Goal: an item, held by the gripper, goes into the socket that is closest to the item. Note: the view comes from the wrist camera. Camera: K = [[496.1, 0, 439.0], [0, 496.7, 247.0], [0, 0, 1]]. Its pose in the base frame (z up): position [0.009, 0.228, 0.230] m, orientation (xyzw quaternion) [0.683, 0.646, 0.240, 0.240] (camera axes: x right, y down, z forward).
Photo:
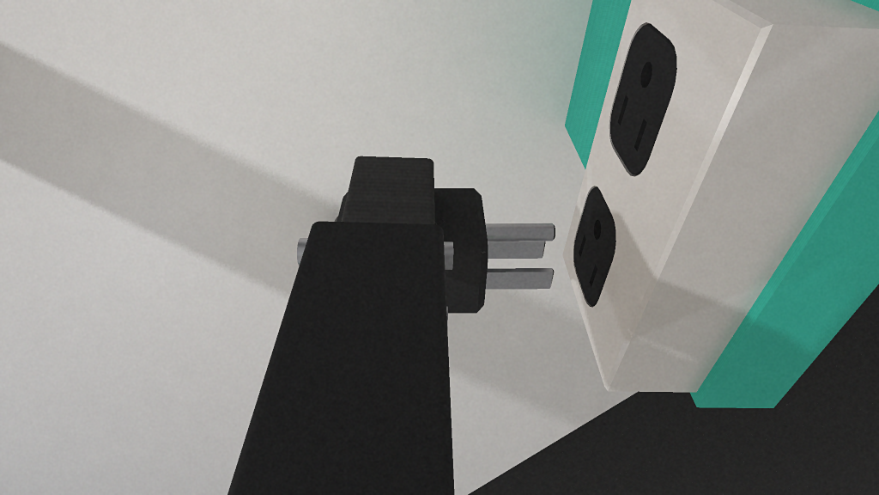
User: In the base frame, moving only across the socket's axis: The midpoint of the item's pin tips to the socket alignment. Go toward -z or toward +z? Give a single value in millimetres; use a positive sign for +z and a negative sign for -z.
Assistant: -1.5
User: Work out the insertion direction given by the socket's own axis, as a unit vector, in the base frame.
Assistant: [0.10, 1.00, 0.00]
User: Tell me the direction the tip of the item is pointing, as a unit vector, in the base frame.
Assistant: [0.05, 1.00, 0.01]
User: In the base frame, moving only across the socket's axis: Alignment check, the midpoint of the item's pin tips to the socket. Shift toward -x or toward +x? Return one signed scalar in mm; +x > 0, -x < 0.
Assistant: -0.1
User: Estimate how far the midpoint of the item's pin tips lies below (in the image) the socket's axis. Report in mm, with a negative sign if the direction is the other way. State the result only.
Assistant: 1.0
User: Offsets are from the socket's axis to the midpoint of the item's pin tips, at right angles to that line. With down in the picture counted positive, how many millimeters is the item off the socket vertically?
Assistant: 1.0 mm
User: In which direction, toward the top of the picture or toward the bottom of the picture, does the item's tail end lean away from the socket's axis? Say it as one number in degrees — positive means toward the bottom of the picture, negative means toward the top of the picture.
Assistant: 2
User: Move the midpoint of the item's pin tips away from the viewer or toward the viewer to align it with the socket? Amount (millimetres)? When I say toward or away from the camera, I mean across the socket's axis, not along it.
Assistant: away, 1.1 mm
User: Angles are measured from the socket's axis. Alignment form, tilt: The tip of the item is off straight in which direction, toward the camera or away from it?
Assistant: The tip is off straight by 2° toward the camera.
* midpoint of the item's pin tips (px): (550, 249)
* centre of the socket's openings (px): (592, 246)
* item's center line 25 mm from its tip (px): (459, 249)
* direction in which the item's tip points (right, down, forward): [1.00, -0.01, 0.01]
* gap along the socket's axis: 11.9 mm
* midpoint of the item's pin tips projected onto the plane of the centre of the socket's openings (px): (593, 250)
